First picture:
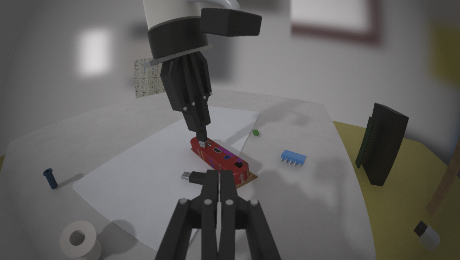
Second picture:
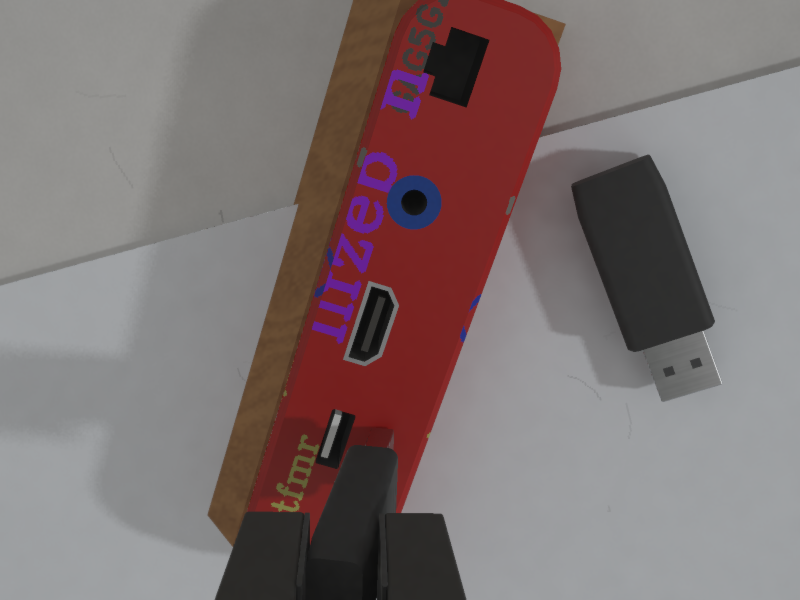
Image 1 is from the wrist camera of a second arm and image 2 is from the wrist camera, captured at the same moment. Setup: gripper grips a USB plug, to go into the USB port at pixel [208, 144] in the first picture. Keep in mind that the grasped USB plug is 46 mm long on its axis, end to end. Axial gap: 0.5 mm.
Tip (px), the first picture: (203, 146)
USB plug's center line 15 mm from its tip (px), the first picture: (202, 138)
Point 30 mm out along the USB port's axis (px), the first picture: (204, 128)
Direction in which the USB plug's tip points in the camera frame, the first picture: [0.07, 0.92, 0.38]
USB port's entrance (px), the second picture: (335, 439)
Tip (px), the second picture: (382, 455)
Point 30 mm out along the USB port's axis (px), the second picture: (324, 522)
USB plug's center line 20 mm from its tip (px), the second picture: (364, 509)
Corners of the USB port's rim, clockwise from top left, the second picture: (332, 408), (356, 415), (337, 469), (314, 462)
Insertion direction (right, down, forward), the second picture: [-0.01, -0.30, 0.95]
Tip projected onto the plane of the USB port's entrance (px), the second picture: (382, 454)
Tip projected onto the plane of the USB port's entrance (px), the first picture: (203, 147)
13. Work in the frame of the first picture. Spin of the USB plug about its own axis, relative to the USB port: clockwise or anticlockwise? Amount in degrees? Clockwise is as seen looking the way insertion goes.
16° anticlockwise
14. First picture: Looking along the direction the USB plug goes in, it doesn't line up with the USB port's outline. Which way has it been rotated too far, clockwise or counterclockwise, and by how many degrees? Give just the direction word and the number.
counterclockwise 16
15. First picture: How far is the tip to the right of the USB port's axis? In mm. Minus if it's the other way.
-9.0
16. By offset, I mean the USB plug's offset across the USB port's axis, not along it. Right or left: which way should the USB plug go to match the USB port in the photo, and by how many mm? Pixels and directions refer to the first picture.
Right, 9.0 mm
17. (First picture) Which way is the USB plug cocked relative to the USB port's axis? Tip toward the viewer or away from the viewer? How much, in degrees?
6° toward
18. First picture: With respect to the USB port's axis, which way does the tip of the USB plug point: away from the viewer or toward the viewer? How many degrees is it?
6° toward
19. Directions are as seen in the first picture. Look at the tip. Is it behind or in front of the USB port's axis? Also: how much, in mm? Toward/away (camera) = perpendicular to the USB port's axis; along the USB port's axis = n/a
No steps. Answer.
3.7 mm in front
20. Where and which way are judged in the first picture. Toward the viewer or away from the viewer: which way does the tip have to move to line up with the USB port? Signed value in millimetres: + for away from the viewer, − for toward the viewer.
+3.7
